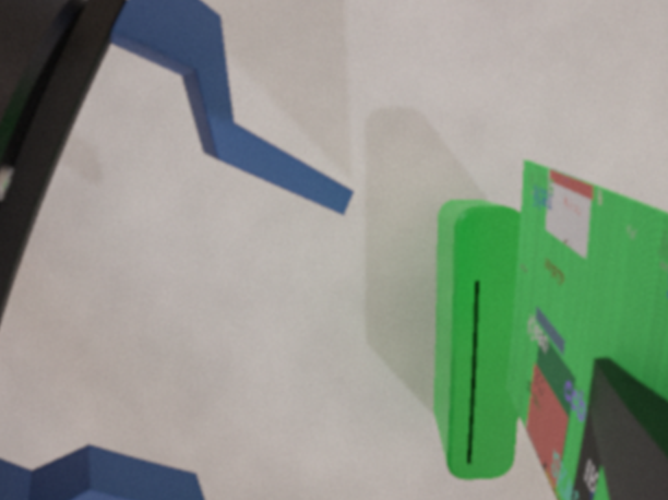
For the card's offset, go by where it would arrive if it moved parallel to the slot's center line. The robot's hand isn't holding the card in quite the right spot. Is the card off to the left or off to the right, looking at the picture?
It's off to the right.
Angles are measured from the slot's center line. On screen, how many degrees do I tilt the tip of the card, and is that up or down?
6°, down
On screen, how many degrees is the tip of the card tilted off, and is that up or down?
6°, up
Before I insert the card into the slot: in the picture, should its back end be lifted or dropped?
Lifted
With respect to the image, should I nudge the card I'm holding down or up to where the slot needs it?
down
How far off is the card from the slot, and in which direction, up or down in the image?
32.5 mm up
